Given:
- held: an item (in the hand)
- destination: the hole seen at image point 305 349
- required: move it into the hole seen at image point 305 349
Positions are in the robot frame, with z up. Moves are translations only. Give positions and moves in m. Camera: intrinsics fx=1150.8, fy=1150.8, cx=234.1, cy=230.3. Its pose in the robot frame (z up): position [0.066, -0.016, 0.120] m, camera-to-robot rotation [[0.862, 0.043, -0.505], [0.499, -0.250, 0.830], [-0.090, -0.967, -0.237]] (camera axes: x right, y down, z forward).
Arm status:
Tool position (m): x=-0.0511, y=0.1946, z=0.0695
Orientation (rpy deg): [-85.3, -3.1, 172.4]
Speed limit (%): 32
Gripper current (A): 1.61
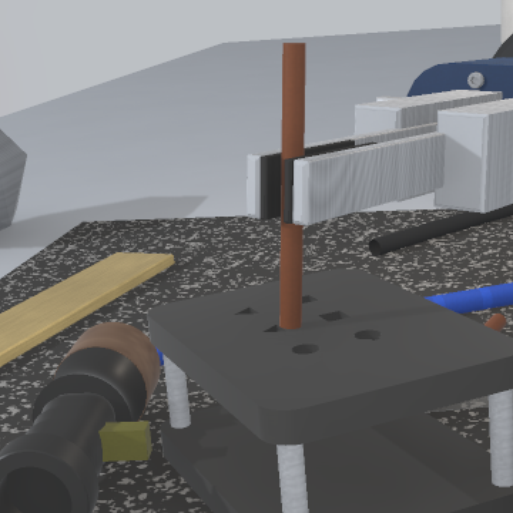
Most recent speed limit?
32%

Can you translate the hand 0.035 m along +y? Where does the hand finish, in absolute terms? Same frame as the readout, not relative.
x=-0.0511, y=0.2296, z=0.0695

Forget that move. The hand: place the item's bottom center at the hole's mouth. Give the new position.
x=-0.0415, y=0.1829, z=0.0691
